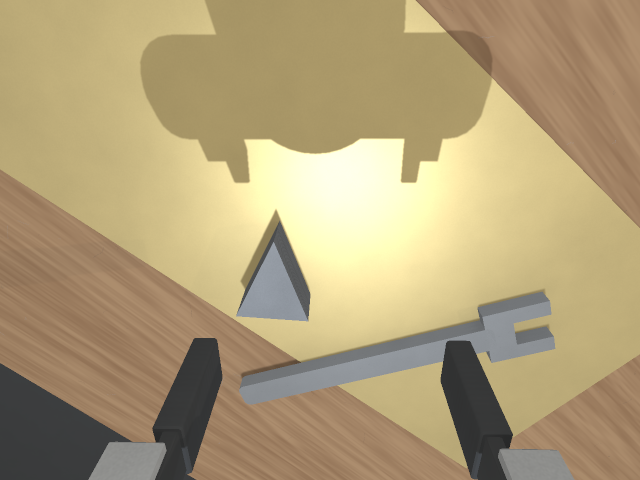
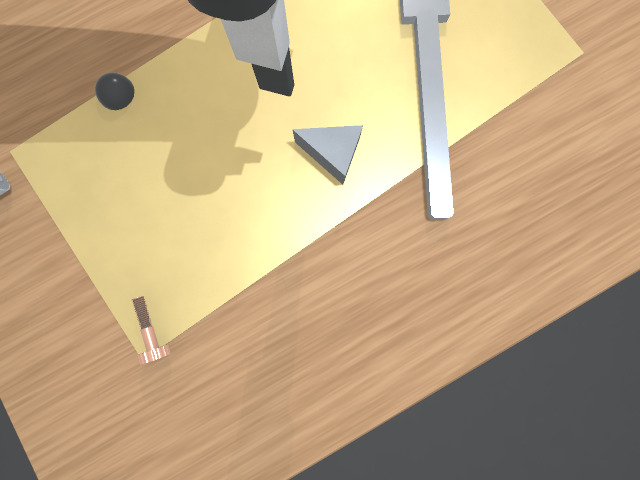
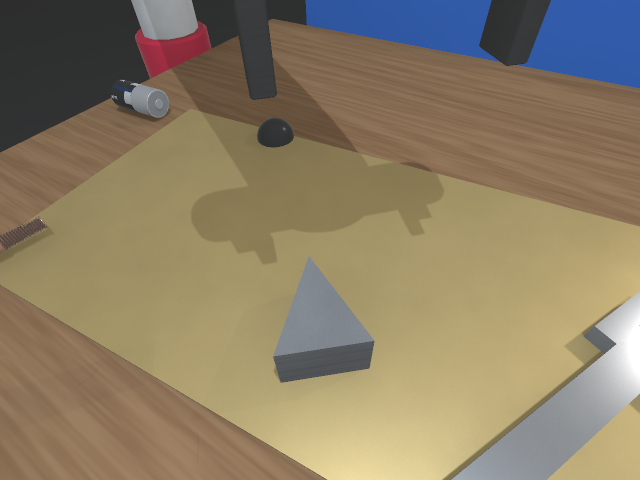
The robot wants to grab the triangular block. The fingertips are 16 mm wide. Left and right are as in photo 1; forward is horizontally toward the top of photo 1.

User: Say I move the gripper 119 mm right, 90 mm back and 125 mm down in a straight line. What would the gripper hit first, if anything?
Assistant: The wrench
